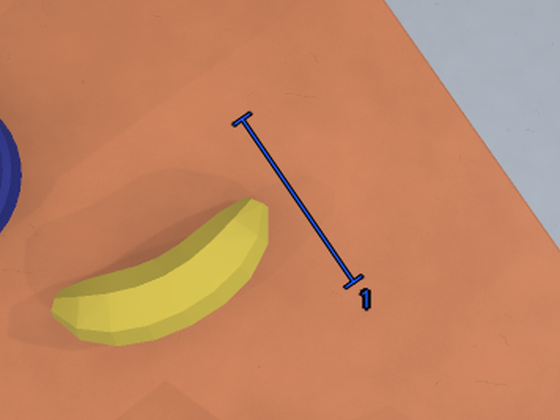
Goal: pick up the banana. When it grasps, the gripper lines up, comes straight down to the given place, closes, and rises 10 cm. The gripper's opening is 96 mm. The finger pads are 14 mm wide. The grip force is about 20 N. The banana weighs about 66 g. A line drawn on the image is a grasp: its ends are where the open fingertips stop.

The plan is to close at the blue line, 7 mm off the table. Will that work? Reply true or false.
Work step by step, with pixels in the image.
Open fingertips: (242, 119) and (353, 281)
Way in: clear.
Between the pads: nothing. They close 8 mm to the side of it.
Answer: false
